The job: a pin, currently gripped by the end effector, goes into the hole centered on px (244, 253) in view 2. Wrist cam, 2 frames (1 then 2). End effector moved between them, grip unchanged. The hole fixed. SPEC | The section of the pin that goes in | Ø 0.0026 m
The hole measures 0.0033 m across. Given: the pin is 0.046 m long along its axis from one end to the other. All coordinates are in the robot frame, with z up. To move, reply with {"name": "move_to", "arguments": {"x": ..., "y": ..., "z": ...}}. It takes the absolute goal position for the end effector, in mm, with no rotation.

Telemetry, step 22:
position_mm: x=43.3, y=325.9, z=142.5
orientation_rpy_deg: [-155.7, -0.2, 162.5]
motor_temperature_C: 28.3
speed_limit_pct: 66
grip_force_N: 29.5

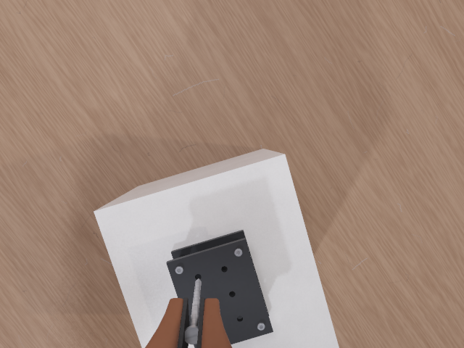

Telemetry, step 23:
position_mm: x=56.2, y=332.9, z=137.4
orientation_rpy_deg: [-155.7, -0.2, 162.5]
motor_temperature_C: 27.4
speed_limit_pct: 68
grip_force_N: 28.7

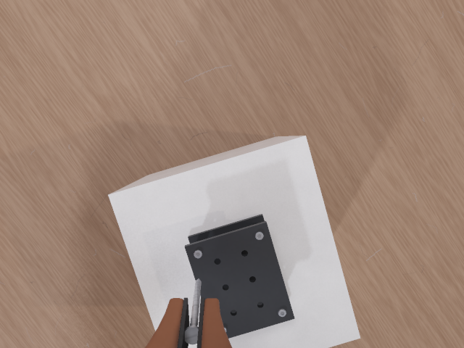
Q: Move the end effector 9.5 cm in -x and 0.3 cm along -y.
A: {"name": "move_to", "arguments": {"x": -38.8, "y": 329.9, "z": 137.4}}
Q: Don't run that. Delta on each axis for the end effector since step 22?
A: x=12.9, y=7.0, z=-5.1
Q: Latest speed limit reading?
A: 68%
